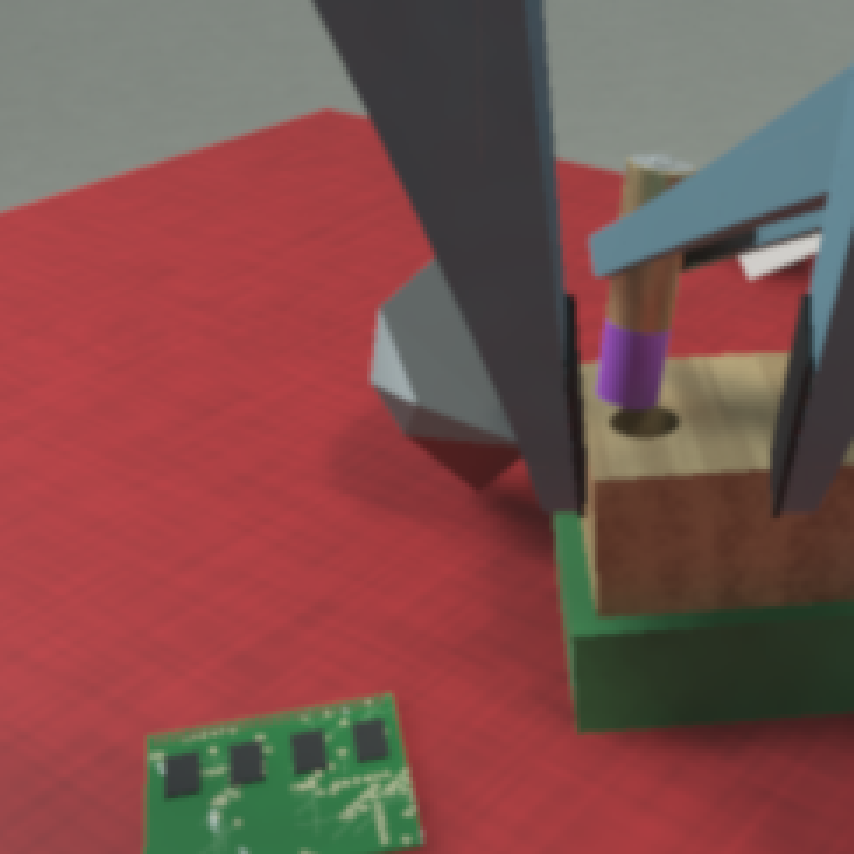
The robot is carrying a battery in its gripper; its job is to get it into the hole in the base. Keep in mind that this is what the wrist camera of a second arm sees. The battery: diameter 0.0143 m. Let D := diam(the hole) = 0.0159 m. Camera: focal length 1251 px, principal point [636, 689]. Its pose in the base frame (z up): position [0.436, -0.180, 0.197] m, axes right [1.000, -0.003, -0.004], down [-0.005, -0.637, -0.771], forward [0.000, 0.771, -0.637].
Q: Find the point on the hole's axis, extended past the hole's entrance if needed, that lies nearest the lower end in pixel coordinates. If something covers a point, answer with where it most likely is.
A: [644, 408]

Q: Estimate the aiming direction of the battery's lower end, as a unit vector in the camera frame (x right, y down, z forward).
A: [-0.15, 0.82, 0.55]

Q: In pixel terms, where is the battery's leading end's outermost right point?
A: [659, 402]

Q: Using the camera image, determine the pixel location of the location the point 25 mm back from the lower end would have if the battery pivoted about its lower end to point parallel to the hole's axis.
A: [626, 289]

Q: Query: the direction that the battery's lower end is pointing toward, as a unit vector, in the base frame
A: [-0.15, -0.10, -0.98]

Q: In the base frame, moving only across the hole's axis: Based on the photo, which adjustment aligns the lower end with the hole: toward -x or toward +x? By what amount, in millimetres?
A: 3.8 mm +x

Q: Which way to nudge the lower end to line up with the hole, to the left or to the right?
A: Right

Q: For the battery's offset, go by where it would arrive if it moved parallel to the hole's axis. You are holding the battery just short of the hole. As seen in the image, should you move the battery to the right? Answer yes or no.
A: Yes

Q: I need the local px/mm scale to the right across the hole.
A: 4.5

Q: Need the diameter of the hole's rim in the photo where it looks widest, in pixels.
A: 71

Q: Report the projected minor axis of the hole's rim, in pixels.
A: 34

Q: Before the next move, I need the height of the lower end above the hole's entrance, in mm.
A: 3.2

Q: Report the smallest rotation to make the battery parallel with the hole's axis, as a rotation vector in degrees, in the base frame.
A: [6, -9, 0]

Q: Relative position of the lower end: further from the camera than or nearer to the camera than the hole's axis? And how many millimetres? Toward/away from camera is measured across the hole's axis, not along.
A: 5.3 mm further

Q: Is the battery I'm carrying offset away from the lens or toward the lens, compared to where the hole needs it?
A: It's offset away from the lens.

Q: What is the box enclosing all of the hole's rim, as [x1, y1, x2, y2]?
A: [609, 405, 680, 439]

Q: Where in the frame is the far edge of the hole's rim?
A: [644, 405]

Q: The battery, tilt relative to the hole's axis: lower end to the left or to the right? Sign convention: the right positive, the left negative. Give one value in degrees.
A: -8.6

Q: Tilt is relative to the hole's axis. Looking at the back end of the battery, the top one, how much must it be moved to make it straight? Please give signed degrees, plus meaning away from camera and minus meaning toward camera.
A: -5.7°

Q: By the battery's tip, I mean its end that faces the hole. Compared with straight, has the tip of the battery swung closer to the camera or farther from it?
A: closer

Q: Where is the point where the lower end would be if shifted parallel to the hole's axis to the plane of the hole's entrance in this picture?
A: [627, 410]

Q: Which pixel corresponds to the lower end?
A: [627, 397]
